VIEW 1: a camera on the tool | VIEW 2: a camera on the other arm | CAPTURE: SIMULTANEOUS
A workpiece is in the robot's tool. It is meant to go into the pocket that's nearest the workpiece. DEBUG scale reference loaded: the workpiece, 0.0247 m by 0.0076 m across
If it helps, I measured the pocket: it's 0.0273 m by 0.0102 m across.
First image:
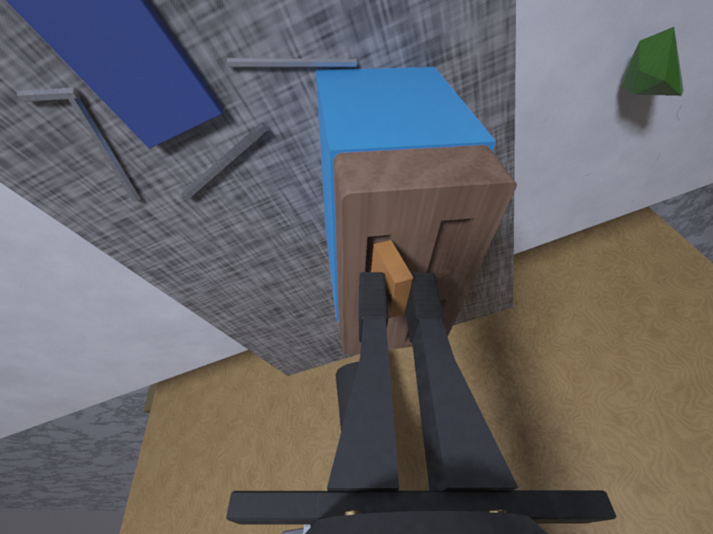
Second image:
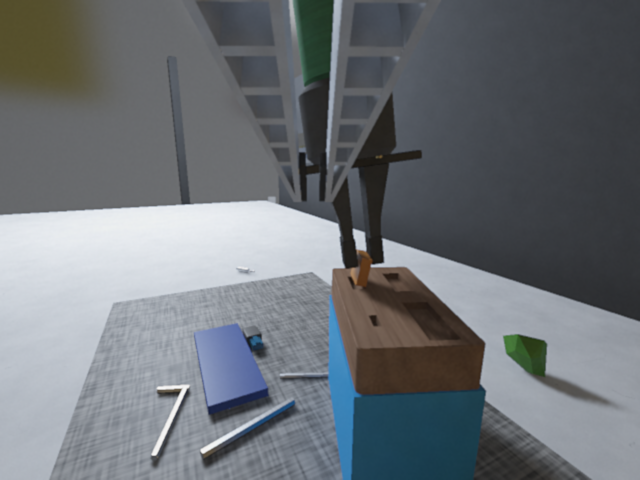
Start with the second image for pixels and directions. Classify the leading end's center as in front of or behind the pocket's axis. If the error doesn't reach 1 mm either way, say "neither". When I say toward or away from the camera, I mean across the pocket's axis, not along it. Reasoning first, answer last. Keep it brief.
The second image: leading end at (357, 280), pocket at (356, 282)
The first image: leading end at (379, 261), pocket at (377, 258)
Let g be the gap along the axis, d the offset away from the second image's camera, and s the offset to the right in the second image
s ≈ 1.0 mm
In the second image it looks 1.6 mm out along the axis: 0.93 g + 0.36 d = 1.6
In the first image it looks 1.8 mm out along the axis: 0.75 g - 0.6 d + 0.27 s = 1.8
Solving: g = 1.8 mm, d = -0.3 mm
Final answer: neither
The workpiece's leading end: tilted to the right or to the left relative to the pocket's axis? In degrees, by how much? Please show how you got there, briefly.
Leading end at (357, 280)
20 mm back along its center line: (363, 255)
If it were straight, that would be at (358, 255)
The difference has a component of 5.1 px to the right
At about 1.33 px/mm, that's 5.1 / 1.33 = 3.8 mm
Its back end leans asin(3.8 / 20) = 11° that way, so its leading end points to the left
Final answer: Left, 11 degrees
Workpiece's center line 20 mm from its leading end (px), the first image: (398, 297)
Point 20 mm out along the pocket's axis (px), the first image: (386, 294)
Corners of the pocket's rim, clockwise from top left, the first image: (367, 236), (391, 234), (385, 276), (364, 278)
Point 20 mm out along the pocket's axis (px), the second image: (357, 257)
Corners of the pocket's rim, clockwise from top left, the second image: (347, 276), (359, 276), (366, 289), (352, 289)
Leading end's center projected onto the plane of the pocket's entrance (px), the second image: (357, 282)
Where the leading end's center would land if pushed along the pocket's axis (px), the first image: (379, 258)
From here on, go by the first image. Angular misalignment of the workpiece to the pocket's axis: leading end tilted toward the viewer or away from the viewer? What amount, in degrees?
Toward, 3 degrees
